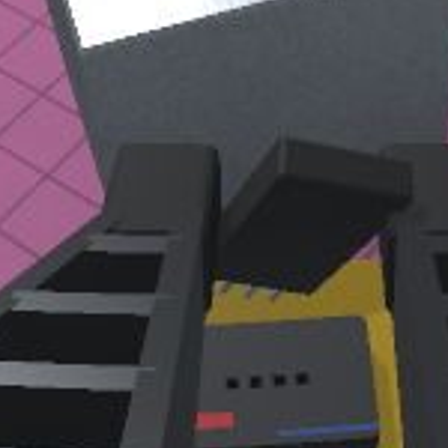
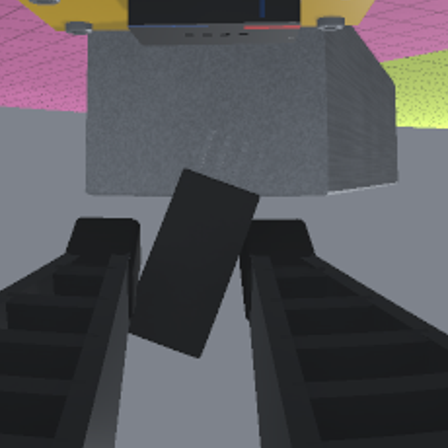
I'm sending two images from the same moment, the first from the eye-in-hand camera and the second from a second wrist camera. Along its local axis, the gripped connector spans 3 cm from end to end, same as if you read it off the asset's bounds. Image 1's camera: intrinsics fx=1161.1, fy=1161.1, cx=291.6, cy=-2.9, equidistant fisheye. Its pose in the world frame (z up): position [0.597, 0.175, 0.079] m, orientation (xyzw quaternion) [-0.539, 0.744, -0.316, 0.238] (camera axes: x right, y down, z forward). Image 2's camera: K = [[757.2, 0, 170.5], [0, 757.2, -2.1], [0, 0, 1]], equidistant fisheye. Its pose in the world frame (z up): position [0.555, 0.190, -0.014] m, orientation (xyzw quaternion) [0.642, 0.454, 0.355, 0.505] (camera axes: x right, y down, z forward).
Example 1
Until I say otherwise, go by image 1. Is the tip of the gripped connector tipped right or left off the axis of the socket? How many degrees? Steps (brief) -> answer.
Tip at [233, 292]
30 mm back along its center line: [347, 169]
If it were straight, that would be at [213, 92]
The difference has a component of 125.7 px right
At about 12.72 px/mm, that's 125.7 / 12.72 = 9.9 mm
Its back end leans asin(9.9 / 30) = 19° that way, so its tip points left
So: 19 degrees left

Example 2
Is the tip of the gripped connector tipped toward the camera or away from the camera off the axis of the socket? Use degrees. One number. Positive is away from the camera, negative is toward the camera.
+14

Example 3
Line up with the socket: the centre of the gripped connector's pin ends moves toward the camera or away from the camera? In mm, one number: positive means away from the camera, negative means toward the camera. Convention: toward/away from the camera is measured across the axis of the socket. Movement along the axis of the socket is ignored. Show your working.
Image 1: tip at [233, 292], socket at [267, 381]
Image 2: tip at [237, 139], socket at [216, 34]
Let g be the gap along the axis, d the offset away from image 1's camera, and s the offset to the right in image 1
s ≈ -2.7 mm
In image 1 it looks 9.1 mm out along the axis: 0.46 g + 0.89 d + 0.02 s = 9.1
In image 2 it looks 14.8 mm out along the axis: 0.98 g + 0.19 d + 0.01 s = 14.8
Solving: g = 14.6 mm, d = 2.7 mm
So: -2.7
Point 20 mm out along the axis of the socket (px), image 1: [261, 283]
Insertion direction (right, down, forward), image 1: [0.01, 0.73, 0.69]
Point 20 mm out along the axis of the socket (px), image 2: [216, 178]
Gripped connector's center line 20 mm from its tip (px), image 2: [187, 273]
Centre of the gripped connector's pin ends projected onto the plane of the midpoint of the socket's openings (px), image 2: [236, 37]
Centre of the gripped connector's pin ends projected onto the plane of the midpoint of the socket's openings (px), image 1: [240, 362]
